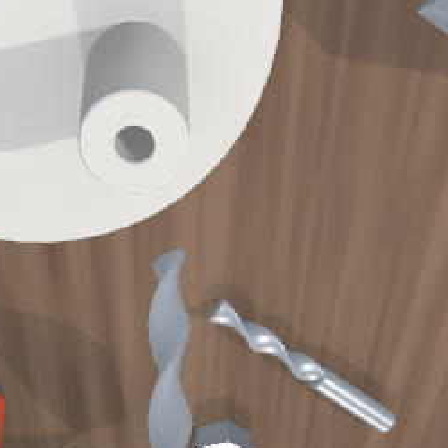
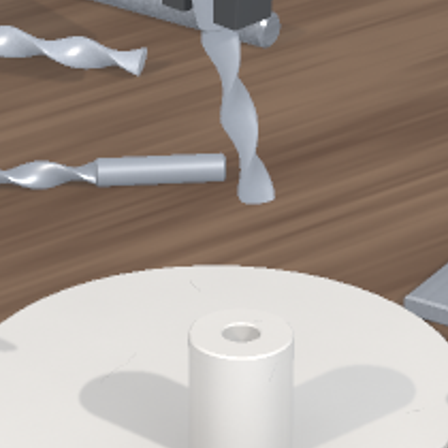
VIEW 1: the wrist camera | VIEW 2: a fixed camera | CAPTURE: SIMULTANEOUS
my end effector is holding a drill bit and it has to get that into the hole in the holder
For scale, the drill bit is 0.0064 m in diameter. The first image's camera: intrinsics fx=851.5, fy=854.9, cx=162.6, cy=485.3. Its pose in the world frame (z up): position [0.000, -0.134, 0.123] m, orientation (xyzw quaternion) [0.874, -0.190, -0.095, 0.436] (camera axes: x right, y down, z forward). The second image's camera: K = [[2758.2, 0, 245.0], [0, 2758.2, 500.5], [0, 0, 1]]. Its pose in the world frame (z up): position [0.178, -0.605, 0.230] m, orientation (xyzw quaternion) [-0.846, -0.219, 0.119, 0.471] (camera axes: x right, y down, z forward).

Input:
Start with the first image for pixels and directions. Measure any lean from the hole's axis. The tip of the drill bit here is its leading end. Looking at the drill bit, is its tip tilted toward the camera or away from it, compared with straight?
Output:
toward
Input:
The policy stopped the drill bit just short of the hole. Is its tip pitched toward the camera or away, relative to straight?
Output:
Its tip is pitched toward the camera.
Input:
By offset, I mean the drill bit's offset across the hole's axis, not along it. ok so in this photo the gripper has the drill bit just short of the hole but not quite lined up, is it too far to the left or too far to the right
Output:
too far to the right
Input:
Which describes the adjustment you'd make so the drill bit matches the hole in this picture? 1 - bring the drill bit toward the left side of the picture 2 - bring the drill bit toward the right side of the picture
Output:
1
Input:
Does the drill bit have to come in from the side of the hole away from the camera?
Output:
Yes
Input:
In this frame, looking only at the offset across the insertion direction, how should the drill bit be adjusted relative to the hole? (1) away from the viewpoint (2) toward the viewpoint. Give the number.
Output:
2
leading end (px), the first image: (168, 259)
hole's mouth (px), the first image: (134, 145)
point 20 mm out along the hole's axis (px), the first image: (131, 214)
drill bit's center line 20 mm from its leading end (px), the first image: (169, 371)
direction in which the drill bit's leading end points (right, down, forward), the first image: [0.00, -0.92, 0.38]
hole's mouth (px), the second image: (241, 332)
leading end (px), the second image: (257, 198)
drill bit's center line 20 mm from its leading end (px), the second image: (235, 105)
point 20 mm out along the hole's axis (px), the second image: (241, 235)
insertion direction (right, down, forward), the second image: [0.00, 0.85, 0.53]
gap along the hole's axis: 30 mm
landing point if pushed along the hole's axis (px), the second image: (256, 346)
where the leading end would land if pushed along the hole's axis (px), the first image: (168, 150)
